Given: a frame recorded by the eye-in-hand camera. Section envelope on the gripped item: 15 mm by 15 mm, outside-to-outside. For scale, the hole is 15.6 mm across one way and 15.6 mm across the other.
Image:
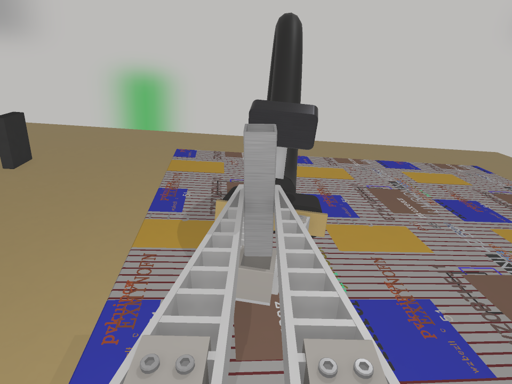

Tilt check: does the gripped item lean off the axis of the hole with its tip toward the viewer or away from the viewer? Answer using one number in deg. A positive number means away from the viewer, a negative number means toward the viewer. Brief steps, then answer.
Tip at (258, 248)
50 mm back along its center line: (259, 163)
If it were straight, that would be at (265, 164)
The difference has a component of 0.7 px away from the viewer
At about 0.78 px/mm, that's 0.7 / 0.78 = 0.9 mm
Its rear end leans asin(0.9 / 50) = 1° that way, so its tip points toward the viewer
Answer: -1
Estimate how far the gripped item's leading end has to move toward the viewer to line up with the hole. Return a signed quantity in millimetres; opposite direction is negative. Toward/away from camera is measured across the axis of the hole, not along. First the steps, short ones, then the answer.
Tip at (258, 248), hole at (256, 258)
Gap along the axis ≈ 3.8 mm
Pushed straight in, it lands at (257, 253)
Its miss has a component of 4.9 px away from the viewer
Scale that way ≈ 1.14 px/mm
Offset = 4.9 / 1.14 = 4.3 mm
Answer: 4.3
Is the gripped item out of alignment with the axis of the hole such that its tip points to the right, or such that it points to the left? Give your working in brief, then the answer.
Tip at (258, 248)
50 mm back along its center line: (259, 163)
If it were straight, that would be at (265, 164)
The difference has a component of 6.1 px to the left
At about 2.07 px/mm, that's 6.1 / 2.07 = 2.9 mm
Its rear end leans asin(2.9 / 50) = 3° that way, so its tip points to the right
Answer: Right
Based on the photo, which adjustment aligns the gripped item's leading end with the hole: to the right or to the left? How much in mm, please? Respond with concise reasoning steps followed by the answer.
Tip at (258, 248), hole at (256, 258)
Gap along the axis ≈ 3.8 mm
Pushed straight in, it lands at (257, 253)
Its miss has a component of 0.5 px to the right
Scale that way ≈ 1.81 px/mm
Offset = 0.5 / 1.81 = 0.3 mm
Answer: Left, 0.3 mm
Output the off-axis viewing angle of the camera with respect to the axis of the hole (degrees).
51°
